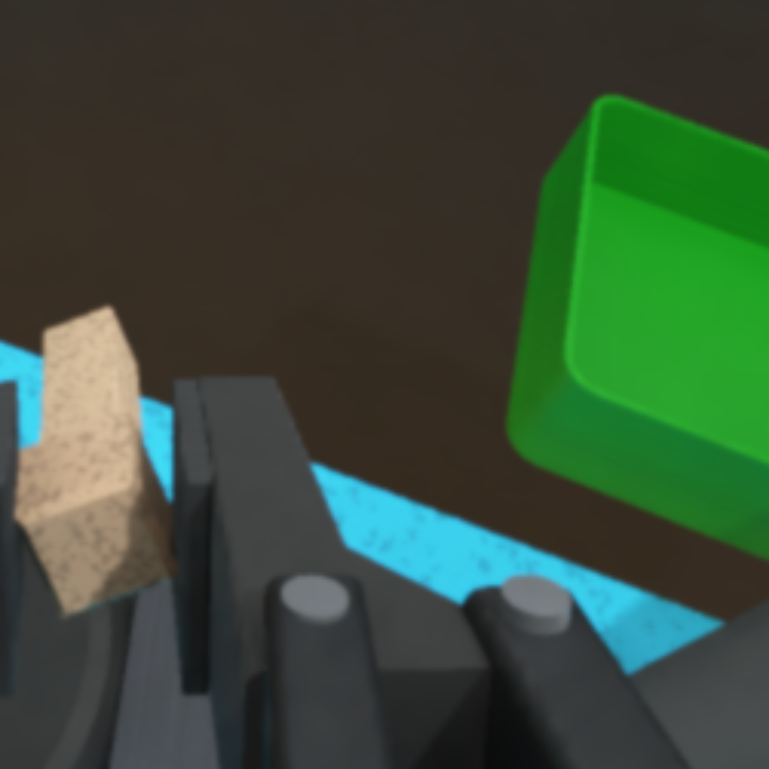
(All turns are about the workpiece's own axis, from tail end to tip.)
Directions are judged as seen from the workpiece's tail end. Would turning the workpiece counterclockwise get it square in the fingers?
no
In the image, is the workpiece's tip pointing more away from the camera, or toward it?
away
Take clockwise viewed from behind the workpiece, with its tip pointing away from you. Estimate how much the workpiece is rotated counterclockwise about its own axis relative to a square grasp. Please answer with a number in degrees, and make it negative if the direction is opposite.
22
